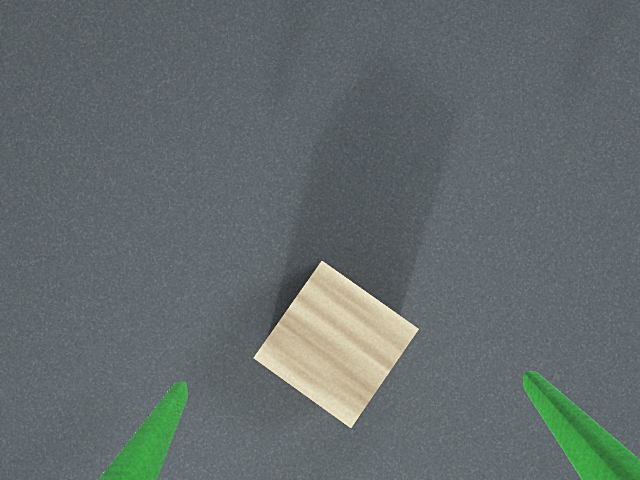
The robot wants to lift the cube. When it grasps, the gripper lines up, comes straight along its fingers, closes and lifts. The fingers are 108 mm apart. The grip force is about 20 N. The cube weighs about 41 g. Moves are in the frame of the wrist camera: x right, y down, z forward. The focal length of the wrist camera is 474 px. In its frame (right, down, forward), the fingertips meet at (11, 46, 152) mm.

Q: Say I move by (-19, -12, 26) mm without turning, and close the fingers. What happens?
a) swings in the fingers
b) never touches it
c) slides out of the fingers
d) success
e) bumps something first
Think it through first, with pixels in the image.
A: Open fingertips: (156, 336) and (444, 327)
Their height above the table: 27 mm
Way in: clear.
The fingers overlap it by 17 mm from their tips.
Width at the pads: 55 mm
Once gripped, the pads press on it about 10° from head-on.
Weight: about 41 g
Center of mass: (334, 335)
The pads can hold that.
Answer: d
